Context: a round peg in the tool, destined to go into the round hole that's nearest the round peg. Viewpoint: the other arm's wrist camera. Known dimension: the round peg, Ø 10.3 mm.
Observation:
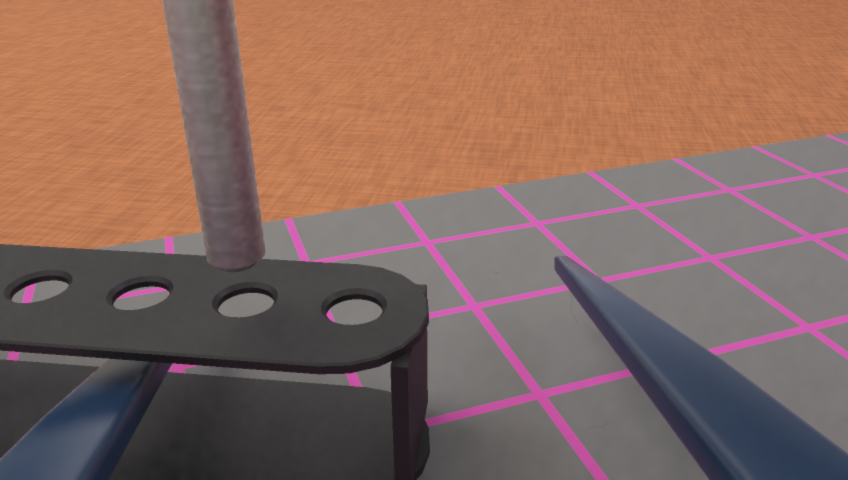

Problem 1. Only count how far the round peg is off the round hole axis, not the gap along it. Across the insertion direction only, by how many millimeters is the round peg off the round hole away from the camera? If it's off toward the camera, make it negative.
-4.6 mm
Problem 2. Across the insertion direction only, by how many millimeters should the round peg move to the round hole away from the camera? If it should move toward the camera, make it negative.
+4.6 mm
